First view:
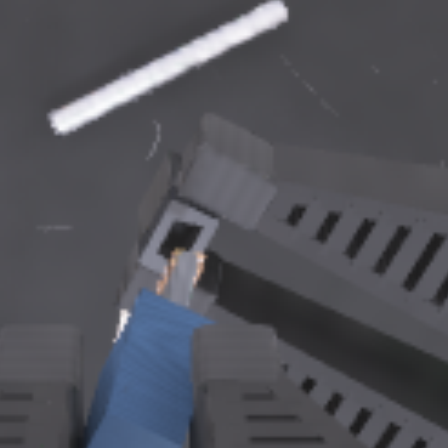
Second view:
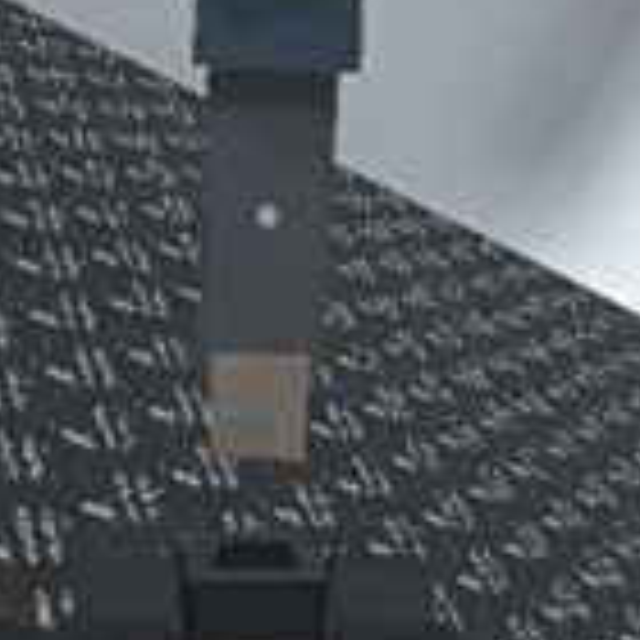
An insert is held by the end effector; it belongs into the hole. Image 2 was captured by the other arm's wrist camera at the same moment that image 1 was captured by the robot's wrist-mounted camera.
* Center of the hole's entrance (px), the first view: (178, 242)
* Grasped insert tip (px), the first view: (181, 270)
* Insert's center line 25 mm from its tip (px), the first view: (164, 329)
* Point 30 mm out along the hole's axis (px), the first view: (184, 326)
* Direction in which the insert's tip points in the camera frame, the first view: [0.09, -0.35, 0.93]
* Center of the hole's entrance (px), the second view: (254, 554)
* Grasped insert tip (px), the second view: (255, 448)
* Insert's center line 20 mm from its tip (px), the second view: (267, 210)
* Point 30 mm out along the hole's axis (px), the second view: (259, 228)
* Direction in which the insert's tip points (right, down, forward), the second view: [-0.05, 0.91, 0.41]
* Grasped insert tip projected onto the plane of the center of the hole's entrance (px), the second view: (254, 555)
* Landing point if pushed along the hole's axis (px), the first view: (179, 243)
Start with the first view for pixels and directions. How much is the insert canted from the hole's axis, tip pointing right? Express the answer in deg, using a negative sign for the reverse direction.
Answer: +6
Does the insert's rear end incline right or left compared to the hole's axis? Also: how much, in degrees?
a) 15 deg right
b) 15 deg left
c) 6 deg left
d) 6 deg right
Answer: c
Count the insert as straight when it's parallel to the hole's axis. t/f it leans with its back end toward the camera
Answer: true
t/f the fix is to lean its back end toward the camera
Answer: false
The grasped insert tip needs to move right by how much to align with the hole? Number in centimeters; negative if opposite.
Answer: 0.0
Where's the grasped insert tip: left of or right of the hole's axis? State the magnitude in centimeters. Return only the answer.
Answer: 0.0 cm
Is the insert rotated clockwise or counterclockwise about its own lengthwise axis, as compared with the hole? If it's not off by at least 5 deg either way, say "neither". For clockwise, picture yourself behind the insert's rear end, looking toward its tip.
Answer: neither
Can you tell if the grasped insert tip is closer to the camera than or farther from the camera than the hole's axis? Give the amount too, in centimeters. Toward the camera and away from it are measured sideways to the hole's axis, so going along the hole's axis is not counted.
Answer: 0.0 cm
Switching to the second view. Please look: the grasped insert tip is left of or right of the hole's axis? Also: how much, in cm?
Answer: 0.0 cm
